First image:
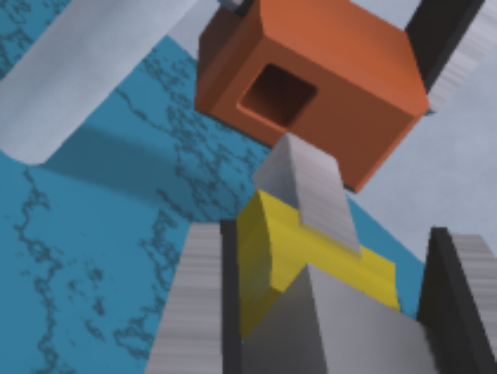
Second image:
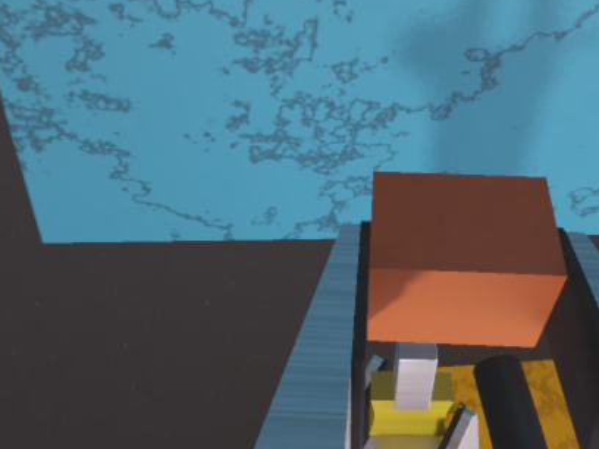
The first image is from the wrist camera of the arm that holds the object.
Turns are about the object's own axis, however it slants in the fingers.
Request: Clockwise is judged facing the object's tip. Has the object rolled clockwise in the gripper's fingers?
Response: no
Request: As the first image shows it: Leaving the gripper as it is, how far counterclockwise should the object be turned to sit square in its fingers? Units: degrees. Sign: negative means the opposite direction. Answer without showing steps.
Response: 30
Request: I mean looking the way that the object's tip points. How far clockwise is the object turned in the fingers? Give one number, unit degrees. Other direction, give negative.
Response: 30
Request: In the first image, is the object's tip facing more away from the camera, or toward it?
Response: away
